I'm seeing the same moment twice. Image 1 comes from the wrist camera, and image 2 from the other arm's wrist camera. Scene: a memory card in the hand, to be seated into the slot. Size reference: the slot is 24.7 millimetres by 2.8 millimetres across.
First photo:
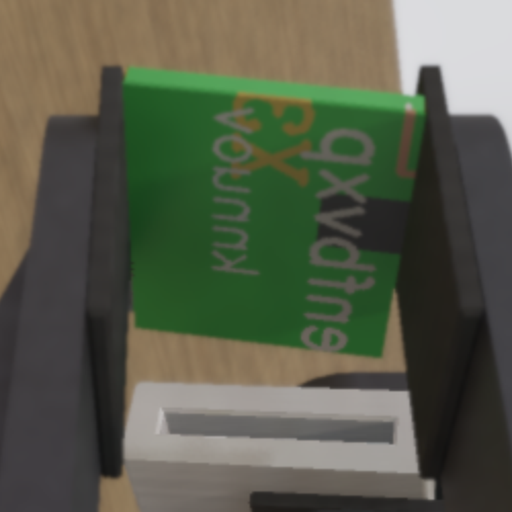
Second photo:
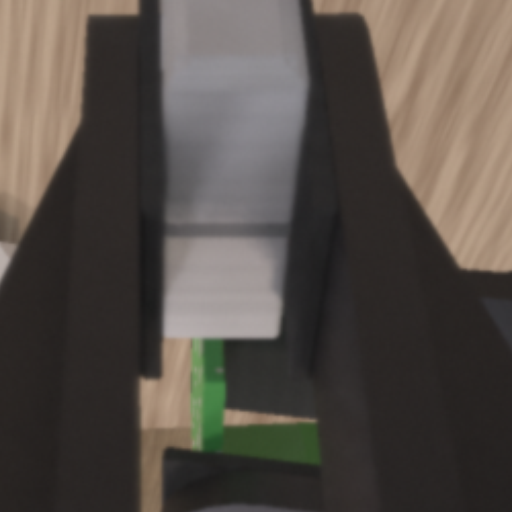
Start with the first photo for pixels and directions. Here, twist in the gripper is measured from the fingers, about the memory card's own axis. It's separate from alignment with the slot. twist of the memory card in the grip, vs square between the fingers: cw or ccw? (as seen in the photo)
cw
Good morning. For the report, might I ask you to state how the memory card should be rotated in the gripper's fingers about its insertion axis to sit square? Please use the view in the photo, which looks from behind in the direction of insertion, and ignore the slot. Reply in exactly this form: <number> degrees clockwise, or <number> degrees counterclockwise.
9 degrees counterclockwise
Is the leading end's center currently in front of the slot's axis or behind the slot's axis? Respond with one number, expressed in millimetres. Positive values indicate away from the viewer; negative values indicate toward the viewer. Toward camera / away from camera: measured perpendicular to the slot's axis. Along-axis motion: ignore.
-0.1
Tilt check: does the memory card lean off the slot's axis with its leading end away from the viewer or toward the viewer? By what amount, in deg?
2° away
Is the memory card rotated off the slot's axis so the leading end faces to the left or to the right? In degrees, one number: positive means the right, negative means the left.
-9
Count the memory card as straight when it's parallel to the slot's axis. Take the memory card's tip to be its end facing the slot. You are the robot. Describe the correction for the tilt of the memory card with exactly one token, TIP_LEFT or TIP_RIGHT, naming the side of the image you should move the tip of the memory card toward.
TIP_RIGHT
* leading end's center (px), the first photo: x=258, y=336
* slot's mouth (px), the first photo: x=274, y=425
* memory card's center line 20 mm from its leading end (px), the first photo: x=266, y=193
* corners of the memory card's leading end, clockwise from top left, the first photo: x=138, y=313, x=383, y=343, x=381, y=360, x=134, y=329
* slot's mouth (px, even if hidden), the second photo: x=213, y=195
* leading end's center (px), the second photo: x=209, y=291
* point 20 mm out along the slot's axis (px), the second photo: x=207, y=318
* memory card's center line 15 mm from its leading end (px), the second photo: x=206, y=389
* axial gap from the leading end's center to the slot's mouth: 15.1 mm
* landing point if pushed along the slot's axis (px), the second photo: x=214, y=195
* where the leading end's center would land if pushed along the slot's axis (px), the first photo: x=274, y=426
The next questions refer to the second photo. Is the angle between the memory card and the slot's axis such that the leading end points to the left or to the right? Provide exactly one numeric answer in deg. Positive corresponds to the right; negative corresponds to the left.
-1
